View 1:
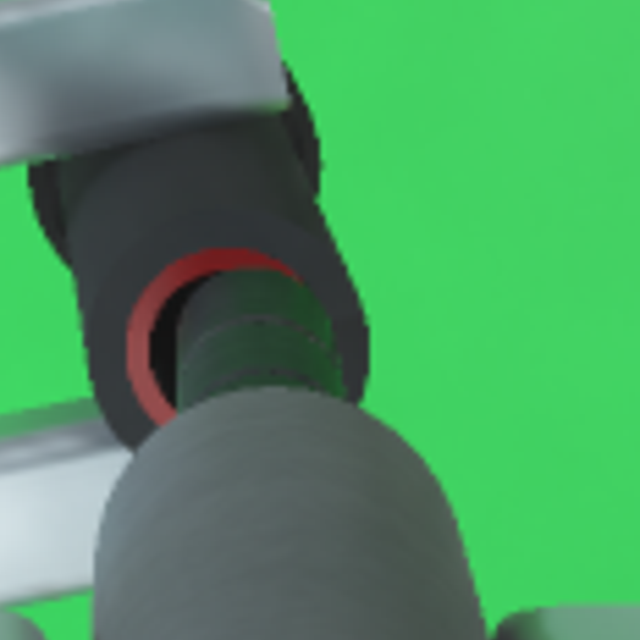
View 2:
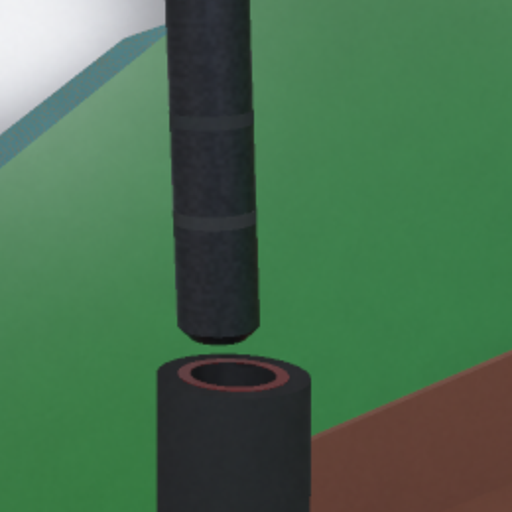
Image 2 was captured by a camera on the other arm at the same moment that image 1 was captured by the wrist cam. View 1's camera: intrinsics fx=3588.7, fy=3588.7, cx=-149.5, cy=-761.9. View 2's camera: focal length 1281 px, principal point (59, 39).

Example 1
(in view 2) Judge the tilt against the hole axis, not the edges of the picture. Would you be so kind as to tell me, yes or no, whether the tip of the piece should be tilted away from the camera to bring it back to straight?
No
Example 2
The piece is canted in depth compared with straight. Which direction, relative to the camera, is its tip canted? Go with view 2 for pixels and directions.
Away from the camera
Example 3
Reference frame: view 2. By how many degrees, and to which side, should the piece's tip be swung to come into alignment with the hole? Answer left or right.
2 degrees, left
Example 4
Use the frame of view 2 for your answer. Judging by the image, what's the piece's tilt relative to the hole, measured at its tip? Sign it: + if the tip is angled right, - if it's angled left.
2°
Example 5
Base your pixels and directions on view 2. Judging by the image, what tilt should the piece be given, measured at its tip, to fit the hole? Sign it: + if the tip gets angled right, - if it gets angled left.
-2°
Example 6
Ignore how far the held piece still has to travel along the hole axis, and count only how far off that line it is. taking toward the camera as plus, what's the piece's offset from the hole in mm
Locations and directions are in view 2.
-0.9 mm
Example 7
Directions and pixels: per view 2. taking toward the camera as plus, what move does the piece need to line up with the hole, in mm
+0.9 mm
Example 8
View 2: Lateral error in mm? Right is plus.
-1.1 mm
